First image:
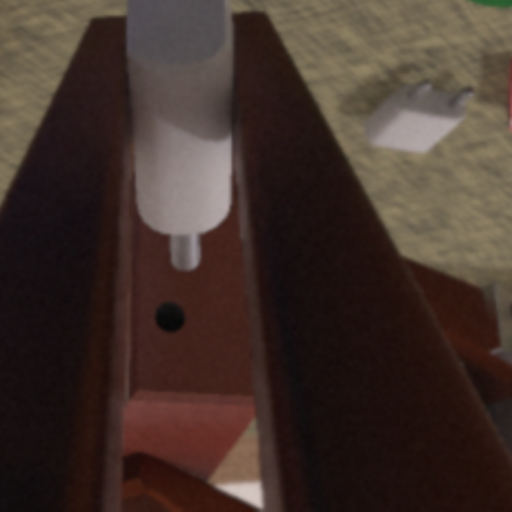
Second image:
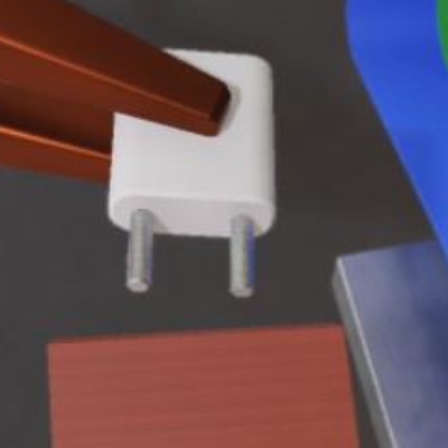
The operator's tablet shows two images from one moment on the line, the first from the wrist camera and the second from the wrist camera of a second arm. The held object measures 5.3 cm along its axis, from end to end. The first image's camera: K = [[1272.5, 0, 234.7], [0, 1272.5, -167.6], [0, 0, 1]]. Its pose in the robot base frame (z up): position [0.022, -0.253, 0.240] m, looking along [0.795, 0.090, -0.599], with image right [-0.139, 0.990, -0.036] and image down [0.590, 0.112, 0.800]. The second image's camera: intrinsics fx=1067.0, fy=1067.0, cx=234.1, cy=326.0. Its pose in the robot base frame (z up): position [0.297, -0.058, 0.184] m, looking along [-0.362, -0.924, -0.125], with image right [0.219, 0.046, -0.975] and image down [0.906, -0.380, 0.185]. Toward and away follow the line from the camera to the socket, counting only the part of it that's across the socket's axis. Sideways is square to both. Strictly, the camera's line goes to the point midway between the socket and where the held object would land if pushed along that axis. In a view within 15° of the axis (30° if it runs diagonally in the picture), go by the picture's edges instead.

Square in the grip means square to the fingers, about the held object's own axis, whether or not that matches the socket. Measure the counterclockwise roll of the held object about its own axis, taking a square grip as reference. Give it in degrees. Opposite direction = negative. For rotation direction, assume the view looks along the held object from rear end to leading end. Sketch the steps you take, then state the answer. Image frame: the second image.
Across its leading end, its midline runs from (127, 286) to (253, 292)
Square in the fingers, that would run from (127, 286) to (253, 292)
So it's rolled about 0°
Final answer: 0

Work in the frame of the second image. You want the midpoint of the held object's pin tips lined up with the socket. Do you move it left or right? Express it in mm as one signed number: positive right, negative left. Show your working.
Leading end at (190, 289), socket at (176, 353)
Gap along the axis ≈ 12.0 mm
Pushed straight in, it lands at (196, 352)
Its miss has a component of 19.3 px right
Scale that way ≈ 5.58 px/mm
Offset = 19.3 / 5.58 = 3.5 mm
Final answer: -3.5

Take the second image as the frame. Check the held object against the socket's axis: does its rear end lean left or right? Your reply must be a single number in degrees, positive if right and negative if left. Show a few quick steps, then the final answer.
Leading end at (190, 289)
30 mm back along its center line: (193, 160)
If it were straight, that would be at (177, 140)
The difference has a component of 14.5 px right
At about 5.16 px/mm, that's 14.5 / 5.16 = 2.8 mm
Its rear end leans asin(2.8 / 30) = 5° that way, so its leading end points left
Final answer: 5

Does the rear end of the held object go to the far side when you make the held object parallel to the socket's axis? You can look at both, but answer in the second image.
No
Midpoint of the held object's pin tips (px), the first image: (184, 205)
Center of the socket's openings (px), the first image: (169, 259)
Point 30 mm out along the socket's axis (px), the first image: (212, 171)
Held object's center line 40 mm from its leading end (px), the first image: (179, 40)
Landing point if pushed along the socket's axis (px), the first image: (168, 239)

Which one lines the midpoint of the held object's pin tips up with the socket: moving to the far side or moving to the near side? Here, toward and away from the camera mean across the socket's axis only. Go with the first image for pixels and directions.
Near side

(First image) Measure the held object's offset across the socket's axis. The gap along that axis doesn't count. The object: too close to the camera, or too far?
Too far

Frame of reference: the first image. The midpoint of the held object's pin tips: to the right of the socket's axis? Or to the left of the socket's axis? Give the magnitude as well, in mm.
Left, 1.6 mm

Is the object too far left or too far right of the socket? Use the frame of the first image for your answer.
left

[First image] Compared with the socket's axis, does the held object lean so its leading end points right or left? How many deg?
Right, 15°

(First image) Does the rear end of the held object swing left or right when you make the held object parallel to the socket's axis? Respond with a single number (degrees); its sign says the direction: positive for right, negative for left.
15
